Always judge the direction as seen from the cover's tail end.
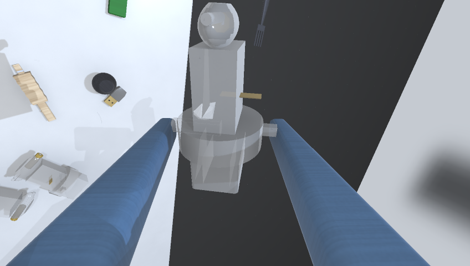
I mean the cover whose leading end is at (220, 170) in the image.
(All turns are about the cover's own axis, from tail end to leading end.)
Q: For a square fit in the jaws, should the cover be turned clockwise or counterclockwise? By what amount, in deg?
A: Counterclockwise, 10°
